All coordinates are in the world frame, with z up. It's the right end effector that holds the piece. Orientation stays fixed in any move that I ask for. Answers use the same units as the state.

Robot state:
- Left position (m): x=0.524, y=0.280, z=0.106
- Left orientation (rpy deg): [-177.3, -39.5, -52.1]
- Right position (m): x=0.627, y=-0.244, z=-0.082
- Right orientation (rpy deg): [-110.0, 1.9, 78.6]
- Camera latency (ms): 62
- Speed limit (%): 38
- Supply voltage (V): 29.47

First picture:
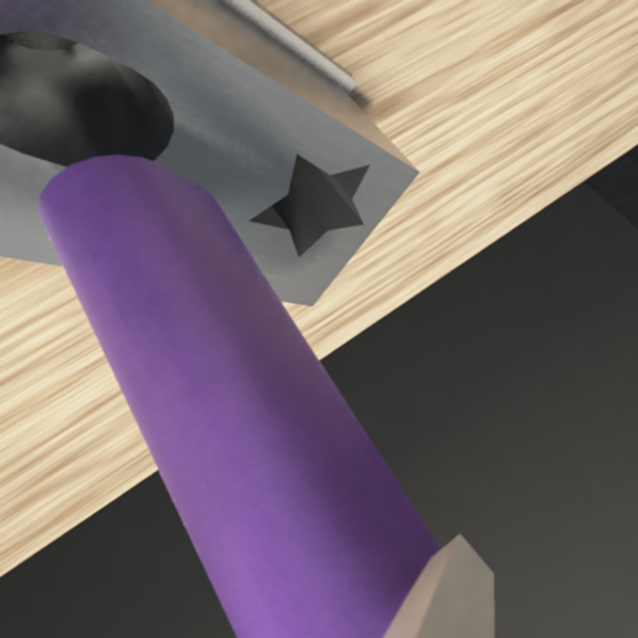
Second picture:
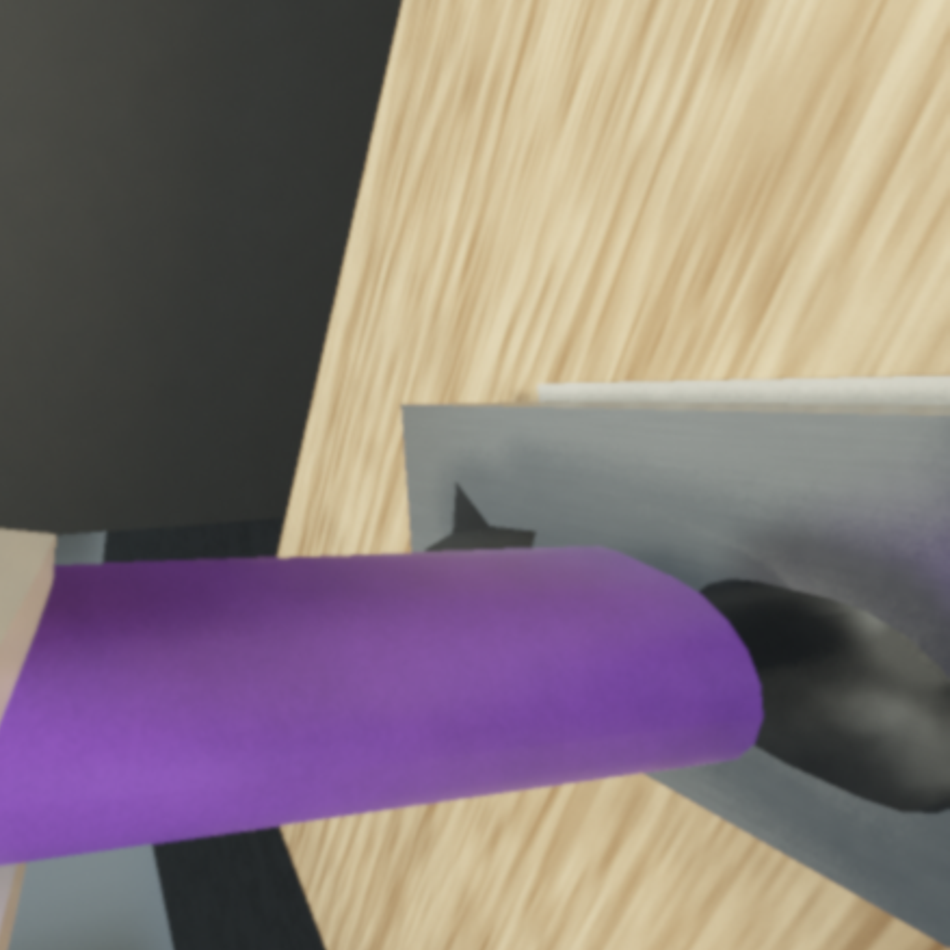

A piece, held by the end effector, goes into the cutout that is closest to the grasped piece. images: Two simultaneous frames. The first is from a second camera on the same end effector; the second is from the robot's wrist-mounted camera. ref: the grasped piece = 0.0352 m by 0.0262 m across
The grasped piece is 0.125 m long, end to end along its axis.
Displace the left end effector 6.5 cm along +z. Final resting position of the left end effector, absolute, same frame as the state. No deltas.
x=0.524, y=0.280, z=0.171
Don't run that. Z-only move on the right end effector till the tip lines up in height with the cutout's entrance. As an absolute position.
x=0.627, y=-0.244, z=-0.108
